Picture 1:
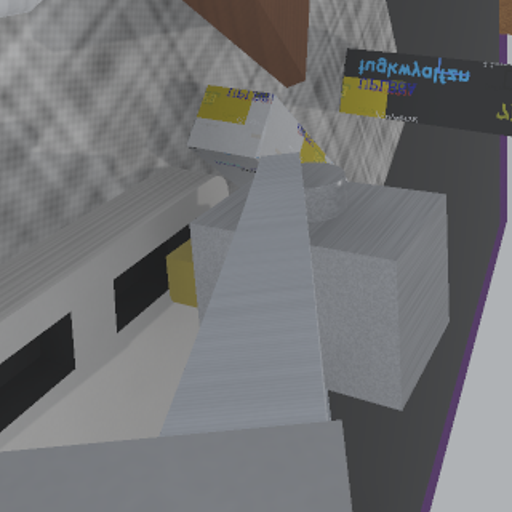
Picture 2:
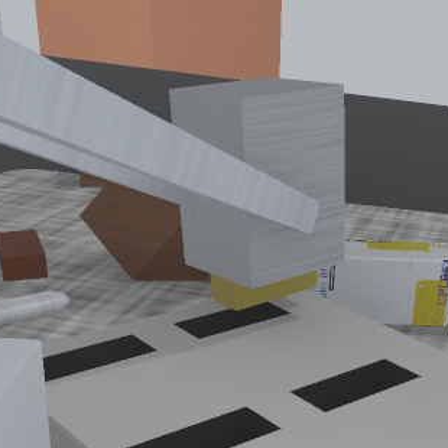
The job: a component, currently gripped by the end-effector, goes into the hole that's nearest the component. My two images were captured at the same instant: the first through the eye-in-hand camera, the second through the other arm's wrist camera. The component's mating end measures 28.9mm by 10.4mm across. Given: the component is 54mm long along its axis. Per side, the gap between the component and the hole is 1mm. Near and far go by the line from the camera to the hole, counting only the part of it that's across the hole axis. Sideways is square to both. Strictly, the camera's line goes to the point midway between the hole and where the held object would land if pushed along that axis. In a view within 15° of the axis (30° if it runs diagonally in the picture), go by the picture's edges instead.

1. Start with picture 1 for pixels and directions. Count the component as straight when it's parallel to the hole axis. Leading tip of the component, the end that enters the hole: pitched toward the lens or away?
Away
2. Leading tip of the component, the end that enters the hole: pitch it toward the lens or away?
Toward the lens
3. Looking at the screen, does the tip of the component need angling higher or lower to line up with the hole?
Higher
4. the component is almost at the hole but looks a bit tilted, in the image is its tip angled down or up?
its tip is angled down.
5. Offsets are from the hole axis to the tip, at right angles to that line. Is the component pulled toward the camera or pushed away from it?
pushed
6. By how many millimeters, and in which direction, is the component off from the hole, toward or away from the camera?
9.3 mm away from the camera
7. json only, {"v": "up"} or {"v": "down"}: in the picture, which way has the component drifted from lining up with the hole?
{"v": "up"}
